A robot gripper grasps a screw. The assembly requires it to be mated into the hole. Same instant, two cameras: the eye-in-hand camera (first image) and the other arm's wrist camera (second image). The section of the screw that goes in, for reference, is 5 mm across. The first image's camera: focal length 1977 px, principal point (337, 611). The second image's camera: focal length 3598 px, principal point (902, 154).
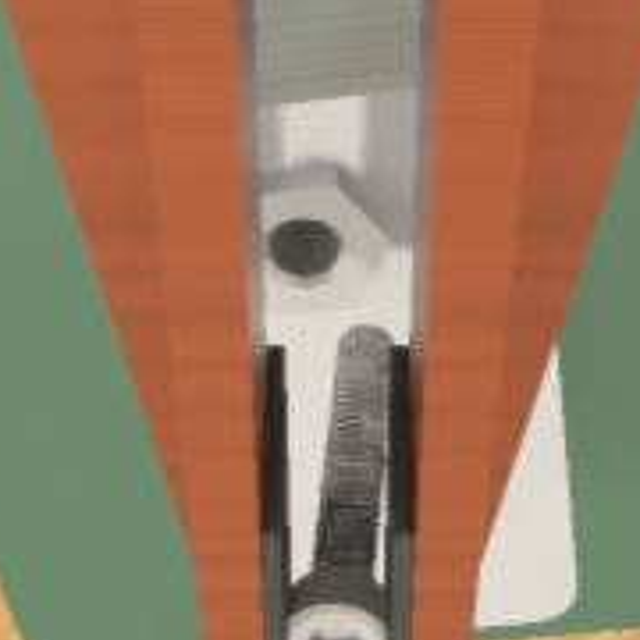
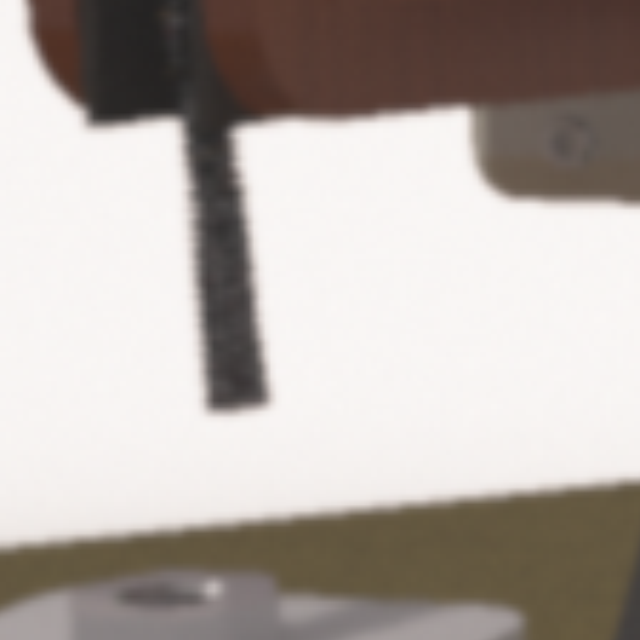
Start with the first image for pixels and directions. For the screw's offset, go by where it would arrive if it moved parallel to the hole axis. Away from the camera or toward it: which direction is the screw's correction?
Away from the camera.
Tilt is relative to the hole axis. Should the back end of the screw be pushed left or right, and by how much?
Right, 5°
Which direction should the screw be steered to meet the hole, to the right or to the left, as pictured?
It should be steered to the left.
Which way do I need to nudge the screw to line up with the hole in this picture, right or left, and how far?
Left, 5 mm
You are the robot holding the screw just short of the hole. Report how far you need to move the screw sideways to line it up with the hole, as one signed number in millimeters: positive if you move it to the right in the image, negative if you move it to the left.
-5 mm
